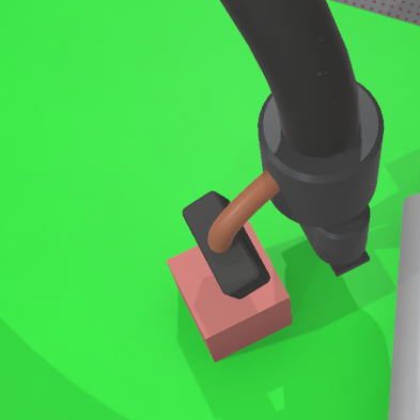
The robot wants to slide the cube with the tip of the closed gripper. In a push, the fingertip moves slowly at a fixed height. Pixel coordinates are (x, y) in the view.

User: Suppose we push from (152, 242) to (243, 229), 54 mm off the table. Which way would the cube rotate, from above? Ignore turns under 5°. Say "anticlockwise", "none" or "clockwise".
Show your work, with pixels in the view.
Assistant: In the view, it goes mostly right.
The center of mass is at (231, 293). Projected to the push's height, it's at (228, 280).
The push's line passes above the center of mass.
Pushing right, above the center of mass, turns it clockwise.
Answer: clockwise
